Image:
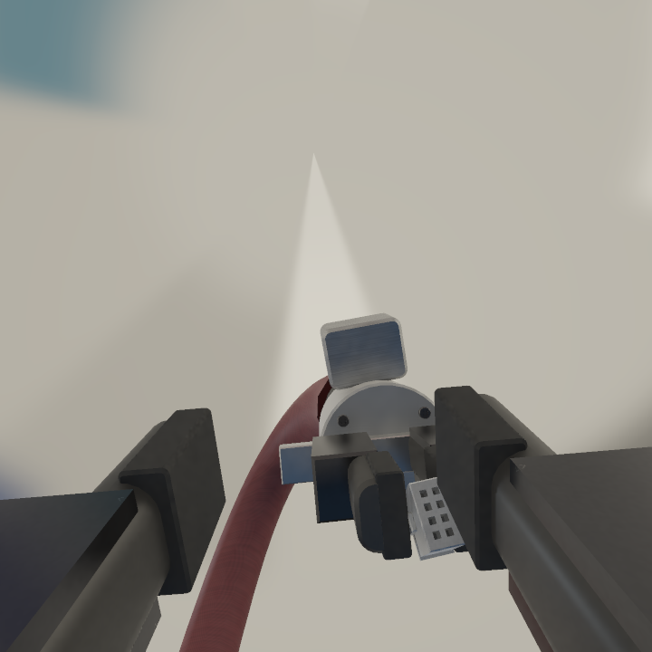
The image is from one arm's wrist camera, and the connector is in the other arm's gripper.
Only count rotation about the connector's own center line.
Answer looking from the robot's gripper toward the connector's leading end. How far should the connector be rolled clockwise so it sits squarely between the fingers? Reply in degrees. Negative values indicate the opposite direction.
-6
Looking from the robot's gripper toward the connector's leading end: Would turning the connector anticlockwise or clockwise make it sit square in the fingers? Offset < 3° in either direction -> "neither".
anticlockwise
